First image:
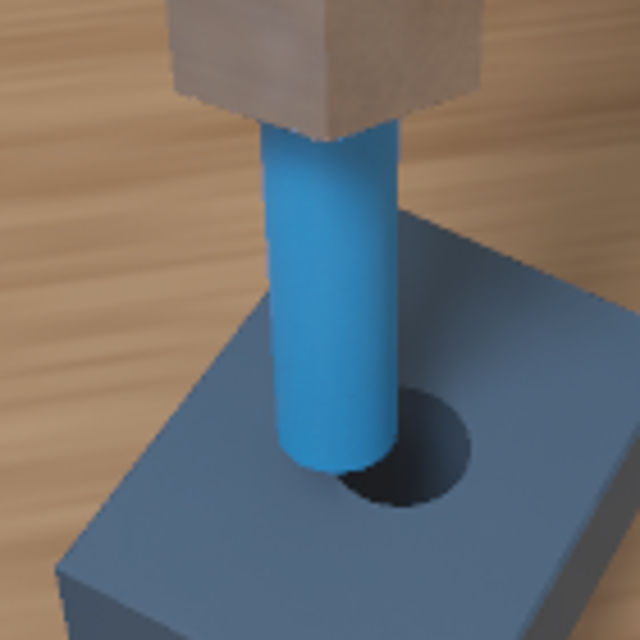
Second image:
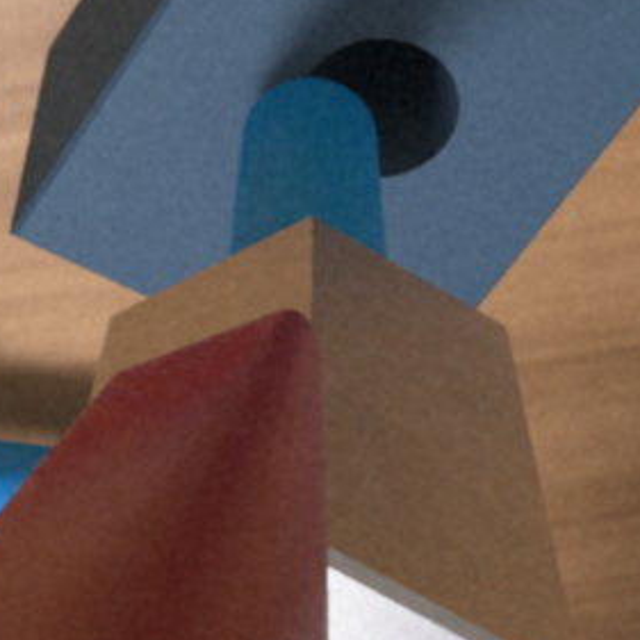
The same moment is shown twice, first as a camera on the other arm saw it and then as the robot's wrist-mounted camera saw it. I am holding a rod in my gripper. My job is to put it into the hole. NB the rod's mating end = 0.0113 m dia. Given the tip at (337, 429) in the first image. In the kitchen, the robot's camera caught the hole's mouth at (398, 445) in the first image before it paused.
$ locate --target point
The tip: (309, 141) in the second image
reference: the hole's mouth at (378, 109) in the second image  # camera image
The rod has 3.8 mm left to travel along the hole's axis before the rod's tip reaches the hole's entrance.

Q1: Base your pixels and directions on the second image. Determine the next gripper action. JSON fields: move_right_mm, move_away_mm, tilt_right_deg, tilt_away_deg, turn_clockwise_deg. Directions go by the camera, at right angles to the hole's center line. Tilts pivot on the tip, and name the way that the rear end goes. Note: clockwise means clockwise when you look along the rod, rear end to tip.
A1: {"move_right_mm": 6.1, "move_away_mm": 0.0, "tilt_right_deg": 1, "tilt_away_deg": 11, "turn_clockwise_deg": 0}

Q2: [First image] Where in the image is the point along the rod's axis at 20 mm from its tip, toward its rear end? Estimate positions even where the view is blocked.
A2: (333, 266)

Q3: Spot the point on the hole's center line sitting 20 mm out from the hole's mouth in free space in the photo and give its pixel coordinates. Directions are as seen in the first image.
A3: (410, 317)

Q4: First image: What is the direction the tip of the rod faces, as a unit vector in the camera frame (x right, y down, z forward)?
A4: [-0.01, 0.72, 0.70]

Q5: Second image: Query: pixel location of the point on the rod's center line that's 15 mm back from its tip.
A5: (308, 219)

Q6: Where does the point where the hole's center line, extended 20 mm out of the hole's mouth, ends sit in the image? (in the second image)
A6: (396, 253)

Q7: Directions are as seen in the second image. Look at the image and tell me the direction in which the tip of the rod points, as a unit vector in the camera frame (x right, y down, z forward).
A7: [-0.02, -0.25, 0.97]

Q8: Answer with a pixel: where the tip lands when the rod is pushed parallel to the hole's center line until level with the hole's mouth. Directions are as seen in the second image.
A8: (307, 117)

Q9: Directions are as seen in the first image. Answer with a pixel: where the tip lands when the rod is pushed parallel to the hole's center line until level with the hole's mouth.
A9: (336, 451)

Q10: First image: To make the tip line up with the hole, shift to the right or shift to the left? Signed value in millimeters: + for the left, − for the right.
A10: -6.0

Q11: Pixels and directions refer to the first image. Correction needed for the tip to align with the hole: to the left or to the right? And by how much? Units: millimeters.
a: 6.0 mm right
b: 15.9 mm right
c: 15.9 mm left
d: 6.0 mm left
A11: a
